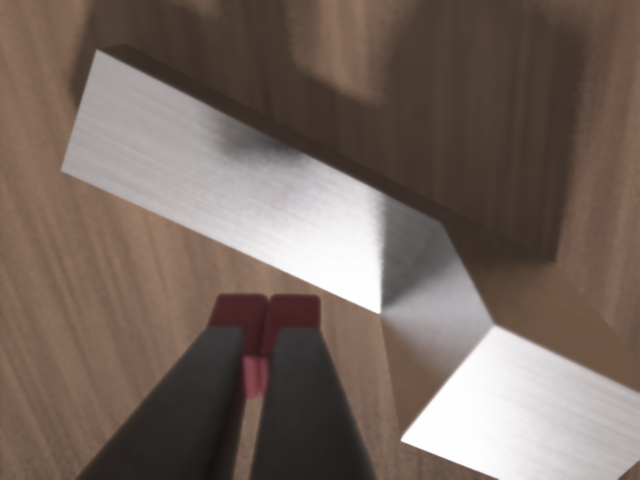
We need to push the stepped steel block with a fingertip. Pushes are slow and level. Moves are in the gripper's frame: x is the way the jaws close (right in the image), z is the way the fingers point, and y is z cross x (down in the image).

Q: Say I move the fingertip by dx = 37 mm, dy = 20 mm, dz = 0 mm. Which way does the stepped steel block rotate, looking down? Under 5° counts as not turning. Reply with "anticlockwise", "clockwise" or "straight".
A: anticlockwise
